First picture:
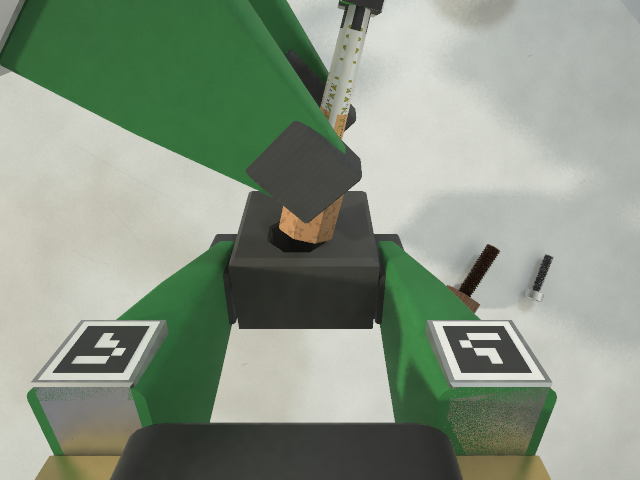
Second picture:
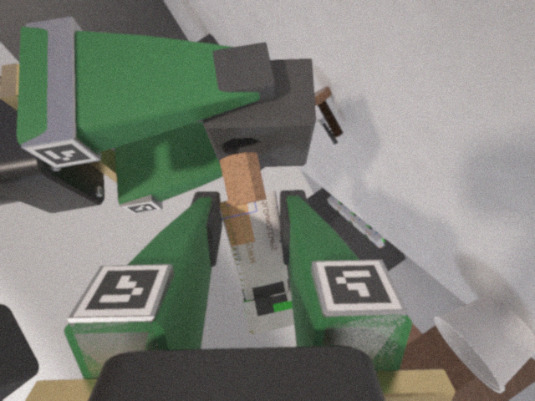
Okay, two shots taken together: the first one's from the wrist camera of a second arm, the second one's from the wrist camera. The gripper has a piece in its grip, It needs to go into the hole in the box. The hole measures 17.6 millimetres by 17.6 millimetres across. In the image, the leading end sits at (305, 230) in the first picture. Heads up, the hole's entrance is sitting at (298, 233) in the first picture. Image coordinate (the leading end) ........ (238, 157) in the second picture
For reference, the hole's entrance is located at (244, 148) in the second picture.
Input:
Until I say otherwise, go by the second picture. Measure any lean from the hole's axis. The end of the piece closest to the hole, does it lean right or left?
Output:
It leans left.
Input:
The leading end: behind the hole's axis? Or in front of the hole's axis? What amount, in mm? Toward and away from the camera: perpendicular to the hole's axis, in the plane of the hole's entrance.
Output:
Behind, 2.7 mm
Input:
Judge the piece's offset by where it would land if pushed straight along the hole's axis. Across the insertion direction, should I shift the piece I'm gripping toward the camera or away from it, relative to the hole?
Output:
I should shift it toward the camera.
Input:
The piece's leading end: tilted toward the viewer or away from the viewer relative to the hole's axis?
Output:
Toward
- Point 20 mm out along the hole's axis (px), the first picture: (296, 177)
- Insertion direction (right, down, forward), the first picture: [0.00, 0.80, 0.60]
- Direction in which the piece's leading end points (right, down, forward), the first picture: [-0.23, 0.88, 0.43]
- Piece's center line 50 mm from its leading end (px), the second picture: (262, 269)
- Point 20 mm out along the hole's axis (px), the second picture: (244, 191)
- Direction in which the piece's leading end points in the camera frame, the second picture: [-0.21, -0.98, 0.05]
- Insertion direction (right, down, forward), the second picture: [-0.02, -0.96, 0.28]
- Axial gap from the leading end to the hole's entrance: 3.3 mm
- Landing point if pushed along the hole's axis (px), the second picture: (238, 150)
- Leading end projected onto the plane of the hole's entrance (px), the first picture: (305, 238)
